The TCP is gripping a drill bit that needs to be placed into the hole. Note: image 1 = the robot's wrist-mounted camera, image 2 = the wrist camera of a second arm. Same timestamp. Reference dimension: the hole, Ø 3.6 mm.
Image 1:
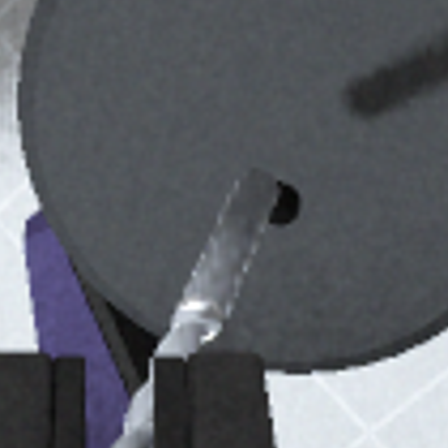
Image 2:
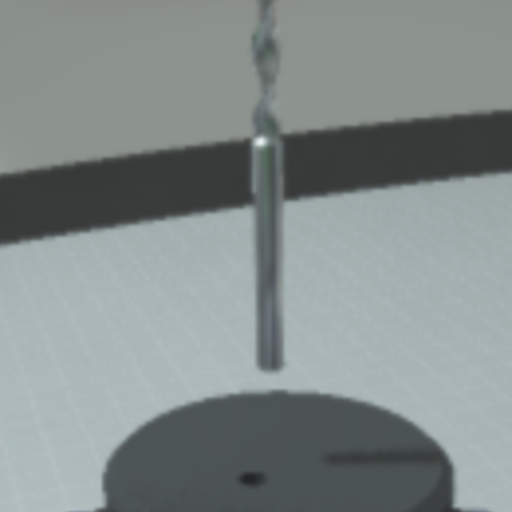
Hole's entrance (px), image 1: (279, 203)
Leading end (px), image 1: (257, 188)
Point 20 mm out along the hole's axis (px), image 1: (245, 293)
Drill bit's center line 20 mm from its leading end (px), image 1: (214, 283)
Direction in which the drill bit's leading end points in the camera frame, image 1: [0.19, -0.39, 0.90]
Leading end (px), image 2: (270, 368)
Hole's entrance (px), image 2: (253, 478)
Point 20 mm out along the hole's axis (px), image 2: (251, 316)
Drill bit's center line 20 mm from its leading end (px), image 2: (267, 199)
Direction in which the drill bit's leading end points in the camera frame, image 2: [0.00, 0.90, 0.43]
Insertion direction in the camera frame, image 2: [-0.01, 0.90, 0.44]
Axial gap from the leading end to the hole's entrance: 12 mm
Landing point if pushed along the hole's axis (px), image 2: (270, 460)
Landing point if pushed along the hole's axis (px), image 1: (277, 140)
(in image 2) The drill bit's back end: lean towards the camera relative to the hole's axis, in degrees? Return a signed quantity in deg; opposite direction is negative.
0
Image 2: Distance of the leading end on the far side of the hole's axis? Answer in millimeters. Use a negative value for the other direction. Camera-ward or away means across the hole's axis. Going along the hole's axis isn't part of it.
5
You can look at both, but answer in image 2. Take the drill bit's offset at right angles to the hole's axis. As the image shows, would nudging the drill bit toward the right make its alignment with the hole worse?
Yes
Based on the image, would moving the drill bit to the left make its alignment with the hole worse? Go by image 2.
No
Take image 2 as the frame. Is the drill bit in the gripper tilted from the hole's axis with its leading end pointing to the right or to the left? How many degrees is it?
Right, 1 deg
